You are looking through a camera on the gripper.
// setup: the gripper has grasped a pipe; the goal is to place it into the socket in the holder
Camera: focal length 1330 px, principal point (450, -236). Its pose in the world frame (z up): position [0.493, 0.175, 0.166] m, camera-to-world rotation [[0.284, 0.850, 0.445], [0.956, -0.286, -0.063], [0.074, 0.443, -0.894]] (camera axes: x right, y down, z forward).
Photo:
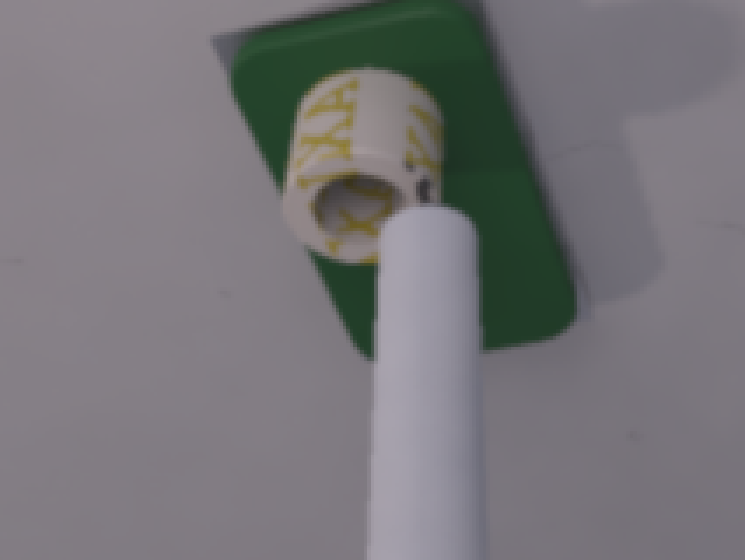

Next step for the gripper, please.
Swing the pipe's rear end 2.3° left and 3.2° toward the camera, pivoting on its tip. Move the pipe 8.8 mm left and 1.3 mm away from the camera. Then push it straight in.
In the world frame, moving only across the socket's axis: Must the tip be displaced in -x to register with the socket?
yes
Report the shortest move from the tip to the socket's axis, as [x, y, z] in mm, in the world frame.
[-1.9, -8.6, -0.9]
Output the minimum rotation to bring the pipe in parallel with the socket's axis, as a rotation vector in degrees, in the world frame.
[1, -4, 0]
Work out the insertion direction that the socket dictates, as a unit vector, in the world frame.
[0.00, 0.10, -1.00]
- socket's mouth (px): (361, 209)
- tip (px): (428, 238)
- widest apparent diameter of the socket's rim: 98 px
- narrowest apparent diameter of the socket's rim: 71 px
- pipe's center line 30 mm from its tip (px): (428, 471)
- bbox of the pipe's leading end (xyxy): [380, 205, 476, 270]
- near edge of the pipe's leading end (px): (431, 205)
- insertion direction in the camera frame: [0.02, -0.47, 0.88]
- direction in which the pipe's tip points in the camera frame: [-0.01, -0.52, 0.85]
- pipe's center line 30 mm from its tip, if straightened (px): (417, 461)
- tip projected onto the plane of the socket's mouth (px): (429, 207)
